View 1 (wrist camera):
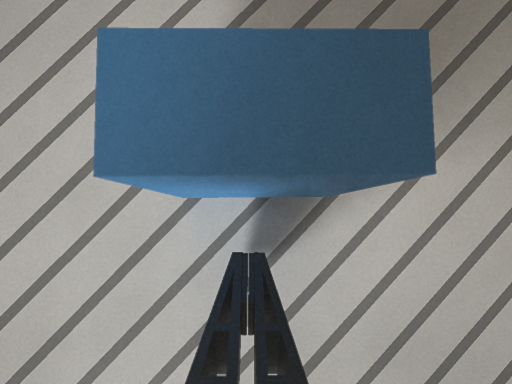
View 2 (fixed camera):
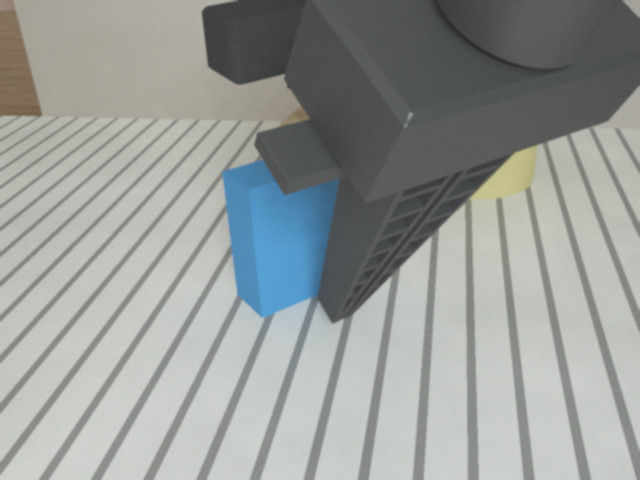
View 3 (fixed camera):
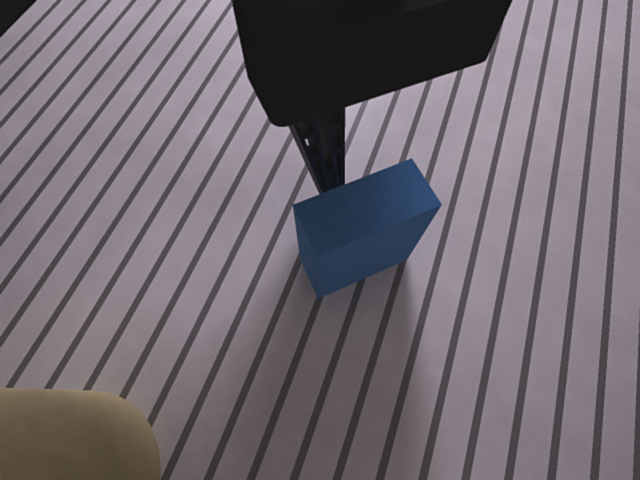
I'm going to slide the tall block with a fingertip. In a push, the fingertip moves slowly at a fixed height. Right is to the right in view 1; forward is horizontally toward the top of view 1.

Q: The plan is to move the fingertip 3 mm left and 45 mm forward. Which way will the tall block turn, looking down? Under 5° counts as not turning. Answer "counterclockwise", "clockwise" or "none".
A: clockwise

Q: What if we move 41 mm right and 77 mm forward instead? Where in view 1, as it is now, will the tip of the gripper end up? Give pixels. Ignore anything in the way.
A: [360, 53]
